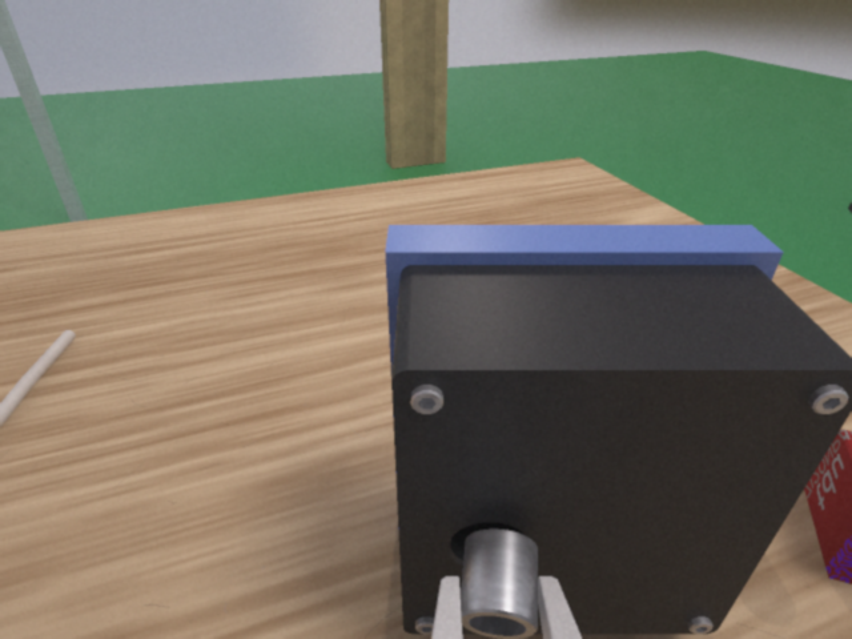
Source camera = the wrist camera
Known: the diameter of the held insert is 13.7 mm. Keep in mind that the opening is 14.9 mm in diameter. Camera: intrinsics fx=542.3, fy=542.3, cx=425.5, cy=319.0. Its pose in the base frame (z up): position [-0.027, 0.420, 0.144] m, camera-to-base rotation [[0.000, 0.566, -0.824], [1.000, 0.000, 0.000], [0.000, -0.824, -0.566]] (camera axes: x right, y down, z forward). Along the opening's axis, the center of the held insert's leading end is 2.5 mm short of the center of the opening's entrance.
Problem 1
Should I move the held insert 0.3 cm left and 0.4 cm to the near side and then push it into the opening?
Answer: Not yet. That move goes the wrong way. Swing the held insert's rear end 10 deg right and 9 deg to the near side, pivoting on its leading end. Shift the held insert 0.3 cm left and 0.4 cm to the far side. Then push it straight in.
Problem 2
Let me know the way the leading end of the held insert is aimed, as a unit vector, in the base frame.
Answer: [-0.98, 0.14, 0.17]
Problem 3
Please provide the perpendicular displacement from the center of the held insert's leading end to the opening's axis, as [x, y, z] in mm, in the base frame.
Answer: [0.0, -2.1, -4.3]
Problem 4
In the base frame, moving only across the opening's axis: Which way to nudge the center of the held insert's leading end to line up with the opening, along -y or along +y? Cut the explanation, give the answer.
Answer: -y
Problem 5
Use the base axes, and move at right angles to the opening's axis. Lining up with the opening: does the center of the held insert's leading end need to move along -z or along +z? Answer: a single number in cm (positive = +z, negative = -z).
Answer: -0.4
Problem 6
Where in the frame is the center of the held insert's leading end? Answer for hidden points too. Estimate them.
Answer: [501, 546]
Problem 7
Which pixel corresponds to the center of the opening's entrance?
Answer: [487, 547]
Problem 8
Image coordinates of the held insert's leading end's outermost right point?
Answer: [537, 549]
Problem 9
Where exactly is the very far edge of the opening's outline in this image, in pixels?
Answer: [490, 567]
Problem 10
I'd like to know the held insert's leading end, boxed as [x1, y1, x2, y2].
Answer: [465, 529, 537, 561]
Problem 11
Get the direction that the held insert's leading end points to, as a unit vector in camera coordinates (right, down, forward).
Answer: [0.14, -0.69, 0.71]
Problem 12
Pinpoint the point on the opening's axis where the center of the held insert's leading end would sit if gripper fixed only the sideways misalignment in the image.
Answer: [488, 558]
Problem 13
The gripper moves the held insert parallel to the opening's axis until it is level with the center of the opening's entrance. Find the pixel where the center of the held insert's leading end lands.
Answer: [499, 534]
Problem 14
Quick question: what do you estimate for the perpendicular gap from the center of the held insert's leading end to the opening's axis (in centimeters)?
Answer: 0.5 cm
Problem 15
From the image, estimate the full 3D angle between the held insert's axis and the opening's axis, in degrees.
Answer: 13 deg
